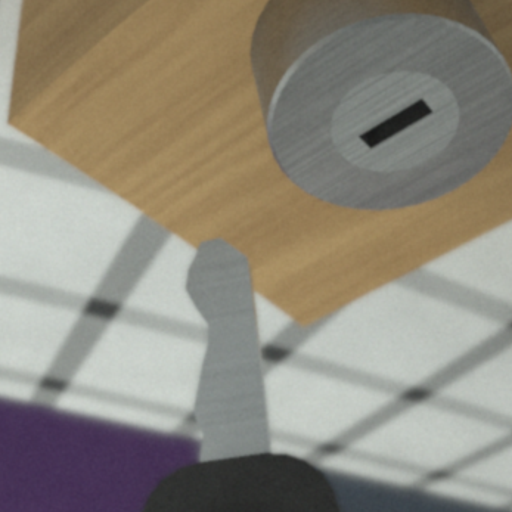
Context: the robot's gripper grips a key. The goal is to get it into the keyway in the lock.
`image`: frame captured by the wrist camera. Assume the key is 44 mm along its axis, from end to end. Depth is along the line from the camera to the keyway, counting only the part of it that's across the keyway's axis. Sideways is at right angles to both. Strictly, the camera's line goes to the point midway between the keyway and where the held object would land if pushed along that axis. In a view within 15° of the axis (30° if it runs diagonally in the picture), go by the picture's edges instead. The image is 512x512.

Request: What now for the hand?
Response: Swing the key's tail end 10° to the near side, pivoting on its tip. Roll it 25° counterclockwise, as seen from its tail end. Shift the key 22 mm right and 10 mm to the near side. Then slide it straight in.
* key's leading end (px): (213, 244)
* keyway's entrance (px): (395, 123)
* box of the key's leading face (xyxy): [201, 237, 225, 250]
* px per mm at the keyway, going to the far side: 7.4
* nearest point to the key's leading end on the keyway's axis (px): (400, 136)
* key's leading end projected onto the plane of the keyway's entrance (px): (211, 231)
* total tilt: 11°
